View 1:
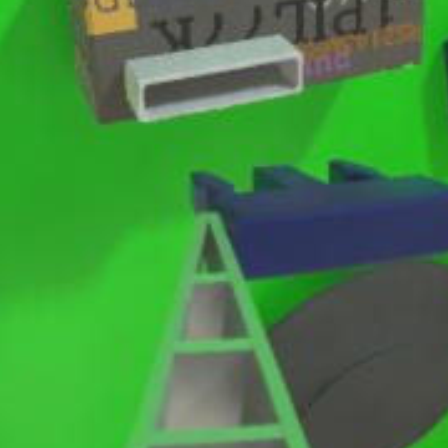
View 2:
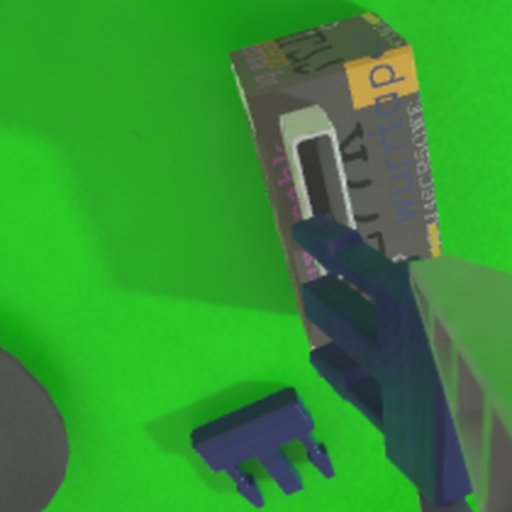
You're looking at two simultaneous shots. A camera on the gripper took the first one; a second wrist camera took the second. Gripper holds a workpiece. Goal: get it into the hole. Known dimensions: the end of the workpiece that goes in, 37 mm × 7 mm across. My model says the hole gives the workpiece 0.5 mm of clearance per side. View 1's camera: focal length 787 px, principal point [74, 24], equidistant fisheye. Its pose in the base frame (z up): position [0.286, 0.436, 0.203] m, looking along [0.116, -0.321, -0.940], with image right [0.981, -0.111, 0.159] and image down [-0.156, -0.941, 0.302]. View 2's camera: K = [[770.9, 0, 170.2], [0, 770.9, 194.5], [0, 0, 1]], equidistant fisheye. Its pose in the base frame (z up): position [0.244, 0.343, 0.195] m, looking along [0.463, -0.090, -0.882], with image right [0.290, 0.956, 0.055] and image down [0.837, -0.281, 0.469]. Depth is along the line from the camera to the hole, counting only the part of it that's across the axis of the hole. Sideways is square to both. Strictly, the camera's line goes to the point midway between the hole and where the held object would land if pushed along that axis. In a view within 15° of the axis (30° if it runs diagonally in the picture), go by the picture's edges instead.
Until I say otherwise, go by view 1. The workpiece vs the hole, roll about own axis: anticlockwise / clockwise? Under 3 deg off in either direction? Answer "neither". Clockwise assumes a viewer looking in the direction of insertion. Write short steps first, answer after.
Across its leading end, its midline runs from [269, 165] to [269, 199]
Matched to the hole, that would run from [267, 165] to [271, 199]
So it's rolled about 6° clockwise
So: Clockwise
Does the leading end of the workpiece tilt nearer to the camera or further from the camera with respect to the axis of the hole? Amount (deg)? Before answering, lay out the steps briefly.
Leading end at [269, 182]
30 mm back along its center line: [324, 214]
If it were straight, that would be at [332, 264]
The difference has a component of 37.4 px nearer to the camera
At about 4.18 px/mm, that's 37.4 / 4.18 = 8.9 mm
Its tail end leans asin(8.9 / 30) = 17° that way, so its leading end points further from the camera
So: Further, 17 deg
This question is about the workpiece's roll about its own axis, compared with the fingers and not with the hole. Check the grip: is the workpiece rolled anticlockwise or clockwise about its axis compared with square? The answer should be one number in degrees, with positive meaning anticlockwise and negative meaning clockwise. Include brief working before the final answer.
Across its leading end, its midline runs from [269, 165] to [269, 199]
Square in the fingers, that would run from [270, 165] to [269, 199]
So it's rolled about 2° anticlockwise
So: 2
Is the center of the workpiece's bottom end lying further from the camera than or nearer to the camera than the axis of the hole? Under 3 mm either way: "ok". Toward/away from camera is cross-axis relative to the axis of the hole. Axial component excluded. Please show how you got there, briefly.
View 1: leading end at [269, 182], hole at [223, 87]
View 2: leading end at [316, 293], hole at [329, 210]
Let g be the gap along the axis, d the offset away from view 1's camera, and s the offset to the right in view 1
s ≈ -5.4 mm
In view 1 it looks 21.0 mm out along the axis: 0.5 g + 0.87 d + 0.03 s = 21.0
In view 2 it looks -9.2 mm across the axis (right is positive): -0.93 d + 0.38 s = -9.2
Solving: g = 29.0 mm, d = 7.7 mm
So: Further
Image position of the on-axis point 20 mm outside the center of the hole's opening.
[254, 123]
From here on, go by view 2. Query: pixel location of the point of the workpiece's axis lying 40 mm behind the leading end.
[441, 395]
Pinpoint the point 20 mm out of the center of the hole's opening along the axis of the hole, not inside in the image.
[351, 256]
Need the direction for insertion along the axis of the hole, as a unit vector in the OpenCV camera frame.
[-0.06, -0.47, 0.88]
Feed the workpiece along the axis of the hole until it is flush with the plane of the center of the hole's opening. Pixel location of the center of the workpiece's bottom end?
[289, 220]
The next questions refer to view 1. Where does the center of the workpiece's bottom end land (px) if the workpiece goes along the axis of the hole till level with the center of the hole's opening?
[223, 124]
